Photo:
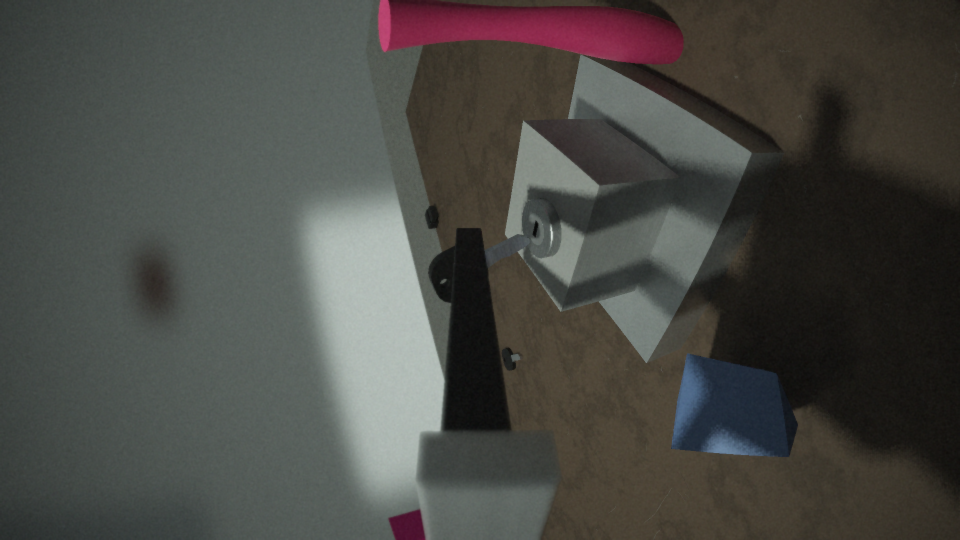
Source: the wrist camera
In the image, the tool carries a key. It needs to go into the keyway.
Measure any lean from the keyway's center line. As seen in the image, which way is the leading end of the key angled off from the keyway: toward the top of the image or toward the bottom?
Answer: top
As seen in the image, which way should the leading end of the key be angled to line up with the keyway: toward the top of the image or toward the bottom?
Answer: bottom
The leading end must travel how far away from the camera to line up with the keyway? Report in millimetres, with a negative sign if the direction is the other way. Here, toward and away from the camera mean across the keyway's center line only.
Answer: 4.0
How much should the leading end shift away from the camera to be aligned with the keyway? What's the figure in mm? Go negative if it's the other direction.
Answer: 4.0
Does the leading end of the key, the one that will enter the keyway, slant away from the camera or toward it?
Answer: toward
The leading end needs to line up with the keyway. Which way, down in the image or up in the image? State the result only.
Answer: Up
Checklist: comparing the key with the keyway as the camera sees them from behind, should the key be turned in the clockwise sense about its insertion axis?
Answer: Yes
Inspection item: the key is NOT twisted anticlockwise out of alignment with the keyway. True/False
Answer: False
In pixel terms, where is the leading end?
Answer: (528, 239)
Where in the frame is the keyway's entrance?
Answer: (535, 229)
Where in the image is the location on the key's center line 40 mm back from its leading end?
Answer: (436, 284)
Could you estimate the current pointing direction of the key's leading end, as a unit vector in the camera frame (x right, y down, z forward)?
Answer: [0.88, -0.44, 0.19]
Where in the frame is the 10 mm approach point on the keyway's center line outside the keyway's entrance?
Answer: (513, 232)
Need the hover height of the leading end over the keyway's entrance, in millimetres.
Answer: 6.3 mm
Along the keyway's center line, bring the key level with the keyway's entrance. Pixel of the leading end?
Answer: (541, 236)
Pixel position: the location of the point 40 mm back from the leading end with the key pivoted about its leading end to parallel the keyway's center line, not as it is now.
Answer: (429, 257)
